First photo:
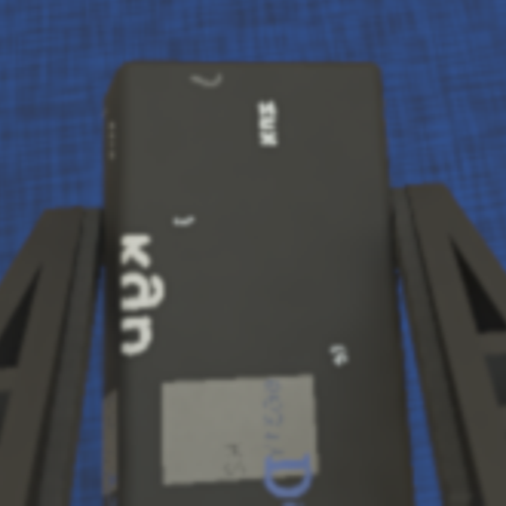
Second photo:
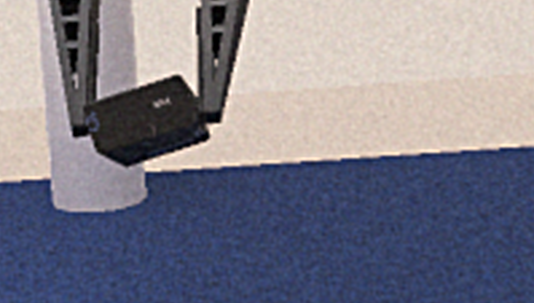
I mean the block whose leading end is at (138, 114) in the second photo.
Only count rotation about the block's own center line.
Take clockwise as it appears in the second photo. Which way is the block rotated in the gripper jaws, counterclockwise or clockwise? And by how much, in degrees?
Counterclockwise, 12°

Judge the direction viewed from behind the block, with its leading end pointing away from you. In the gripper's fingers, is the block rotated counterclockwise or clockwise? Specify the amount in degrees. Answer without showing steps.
Clockwise, 12°
